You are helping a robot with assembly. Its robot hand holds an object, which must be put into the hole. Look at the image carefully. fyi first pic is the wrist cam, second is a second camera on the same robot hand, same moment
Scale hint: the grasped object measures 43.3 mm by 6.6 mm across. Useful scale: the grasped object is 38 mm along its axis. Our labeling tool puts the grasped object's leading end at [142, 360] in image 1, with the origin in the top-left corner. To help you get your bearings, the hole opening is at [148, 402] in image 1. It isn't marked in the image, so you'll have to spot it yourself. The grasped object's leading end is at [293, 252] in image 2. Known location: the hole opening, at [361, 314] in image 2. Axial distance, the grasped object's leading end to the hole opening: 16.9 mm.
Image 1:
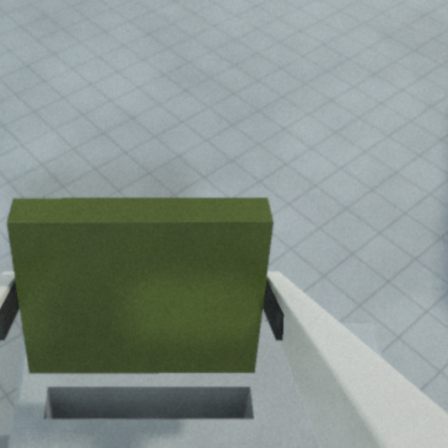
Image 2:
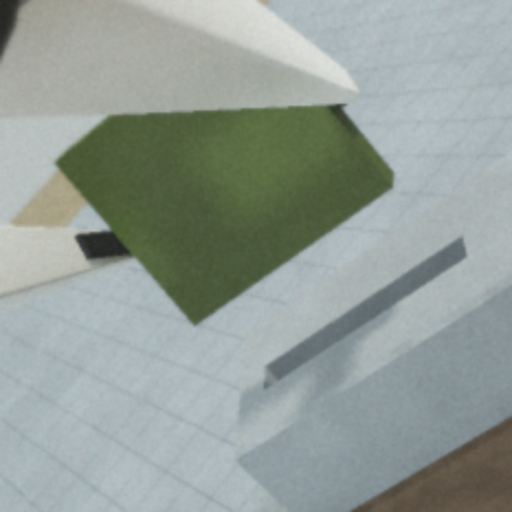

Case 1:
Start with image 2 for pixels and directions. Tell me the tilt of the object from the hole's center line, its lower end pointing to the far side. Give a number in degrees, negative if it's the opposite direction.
-9.4
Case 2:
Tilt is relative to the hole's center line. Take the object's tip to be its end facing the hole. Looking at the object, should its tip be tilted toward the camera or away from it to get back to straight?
away
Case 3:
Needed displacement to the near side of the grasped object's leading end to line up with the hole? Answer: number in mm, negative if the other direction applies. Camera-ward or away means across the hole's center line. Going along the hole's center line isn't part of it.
0.7
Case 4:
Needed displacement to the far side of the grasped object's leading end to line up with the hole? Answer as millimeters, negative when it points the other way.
-0.7
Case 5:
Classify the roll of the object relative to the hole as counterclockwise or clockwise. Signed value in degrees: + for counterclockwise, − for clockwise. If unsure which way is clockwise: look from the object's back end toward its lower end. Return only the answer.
0.0
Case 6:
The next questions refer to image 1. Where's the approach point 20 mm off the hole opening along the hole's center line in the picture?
[148, 353]
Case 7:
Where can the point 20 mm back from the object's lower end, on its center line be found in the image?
[141, 286]
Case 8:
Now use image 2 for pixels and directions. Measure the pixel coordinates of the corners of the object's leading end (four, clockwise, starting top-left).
[202, 310], [395, 174], [393, 187], [194, 327]
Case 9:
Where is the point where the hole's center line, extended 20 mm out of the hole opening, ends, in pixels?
[287, 236]
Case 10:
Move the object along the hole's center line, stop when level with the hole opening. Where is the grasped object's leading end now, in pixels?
[355, 317]
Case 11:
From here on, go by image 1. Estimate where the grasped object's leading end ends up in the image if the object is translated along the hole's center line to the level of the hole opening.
[142, 401]
